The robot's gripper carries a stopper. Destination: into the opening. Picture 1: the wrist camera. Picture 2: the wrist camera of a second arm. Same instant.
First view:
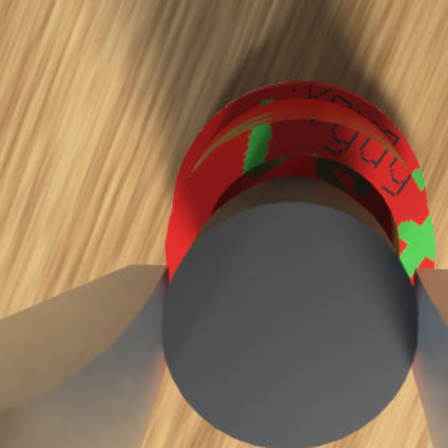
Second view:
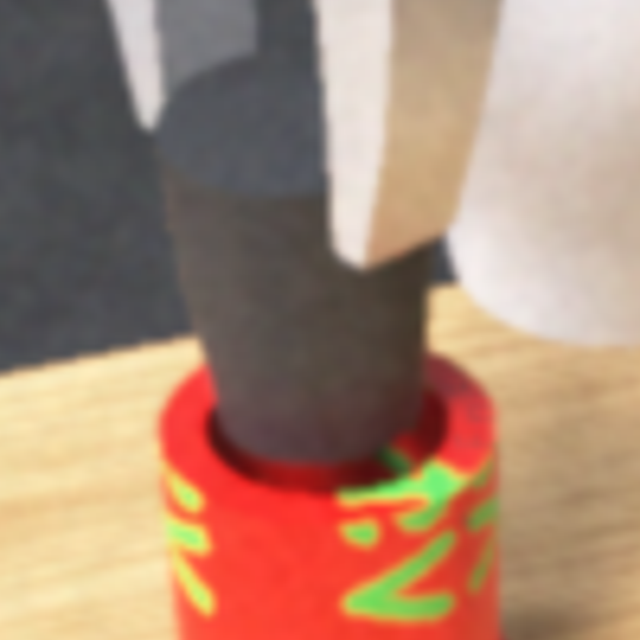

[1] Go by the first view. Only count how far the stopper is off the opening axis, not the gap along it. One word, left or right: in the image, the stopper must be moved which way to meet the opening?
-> right

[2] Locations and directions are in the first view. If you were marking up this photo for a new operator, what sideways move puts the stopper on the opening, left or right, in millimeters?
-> Right, 1.0 mm

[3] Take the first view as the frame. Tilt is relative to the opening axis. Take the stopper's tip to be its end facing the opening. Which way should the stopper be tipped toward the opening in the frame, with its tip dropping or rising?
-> dropping

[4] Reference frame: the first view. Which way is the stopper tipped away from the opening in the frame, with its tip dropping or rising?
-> rising

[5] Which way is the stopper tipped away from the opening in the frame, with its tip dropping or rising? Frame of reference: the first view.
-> rising
